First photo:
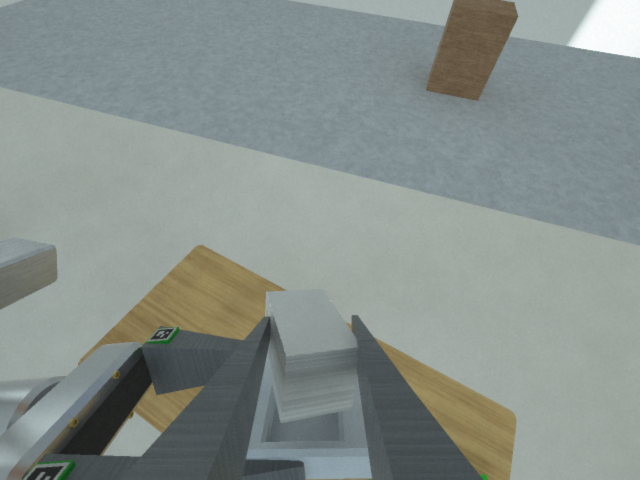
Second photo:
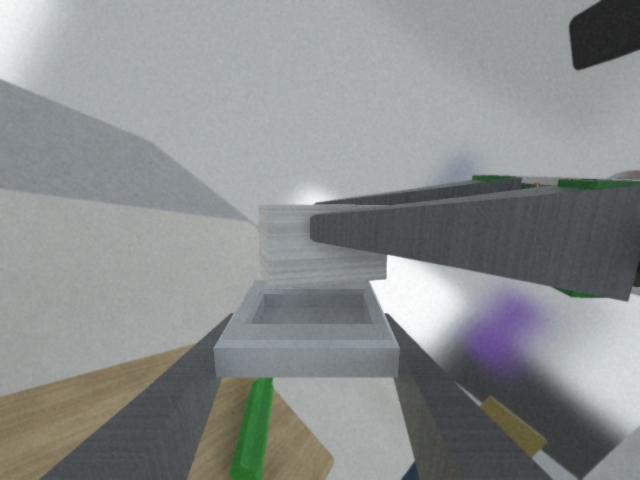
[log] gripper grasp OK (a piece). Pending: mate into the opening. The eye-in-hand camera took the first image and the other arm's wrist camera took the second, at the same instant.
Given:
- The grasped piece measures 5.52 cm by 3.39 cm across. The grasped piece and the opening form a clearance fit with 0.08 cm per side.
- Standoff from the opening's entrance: 16 mm
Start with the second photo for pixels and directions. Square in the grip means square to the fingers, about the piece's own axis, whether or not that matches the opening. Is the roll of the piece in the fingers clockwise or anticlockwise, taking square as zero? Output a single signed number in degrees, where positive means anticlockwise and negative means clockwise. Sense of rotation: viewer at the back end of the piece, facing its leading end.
18
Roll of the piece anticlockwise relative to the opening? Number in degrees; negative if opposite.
18
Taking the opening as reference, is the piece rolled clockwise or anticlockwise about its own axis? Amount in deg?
18° anticlockwise
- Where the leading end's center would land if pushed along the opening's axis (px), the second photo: (319, 305)
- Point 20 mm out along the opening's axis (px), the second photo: (312, 267)
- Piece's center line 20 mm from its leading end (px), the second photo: (320, 235)
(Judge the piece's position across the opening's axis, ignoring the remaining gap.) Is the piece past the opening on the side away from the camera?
No
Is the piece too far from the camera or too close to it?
Too close to the camera, by 1 mm.
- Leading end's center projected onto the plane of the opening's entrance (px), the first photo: (302, 396)
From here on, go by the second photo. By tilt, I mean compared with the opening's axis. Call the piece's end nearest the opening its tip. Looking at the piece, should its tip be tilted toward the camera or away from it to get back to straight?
away
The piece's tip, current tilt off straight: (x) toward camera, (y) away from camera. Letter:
x
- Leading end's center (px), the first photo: (302, 372)
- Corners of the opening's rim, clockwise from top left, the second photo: (263, 290), (363, 290), (374, 321), (249, 321)
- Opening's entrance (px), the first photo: (305, 391)
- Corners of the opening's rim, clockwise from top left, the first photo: (280, 358), (334, 357), (340, 437), (265, 438)
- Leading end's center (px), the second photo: (319, 275)
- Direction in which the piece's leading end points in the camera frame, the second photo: [0.00, 0.99, 0.12]
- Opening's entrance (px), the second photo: (312, 304)
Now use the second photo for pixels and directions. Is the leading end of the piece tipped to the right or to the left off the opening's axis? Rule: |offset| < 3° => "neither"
neither
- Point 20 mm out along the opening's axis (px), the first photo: (304, 361)
